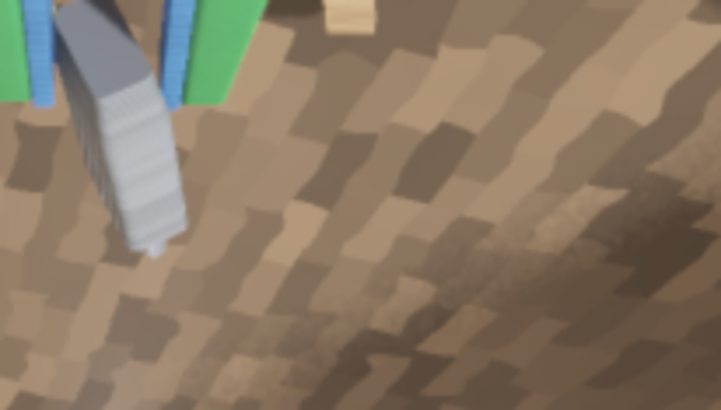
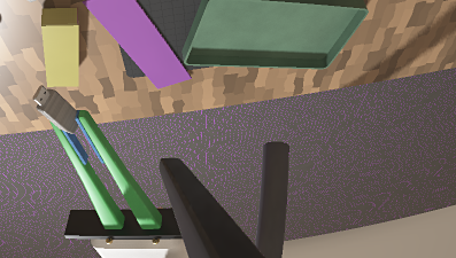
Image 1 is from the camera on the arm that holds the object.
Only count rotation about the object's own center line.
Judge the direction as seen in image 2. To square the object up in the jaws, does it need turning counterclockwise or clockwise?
counterclockwise
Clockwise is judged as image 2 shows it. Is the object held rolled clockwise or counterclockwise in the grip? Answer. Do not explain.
clockwise
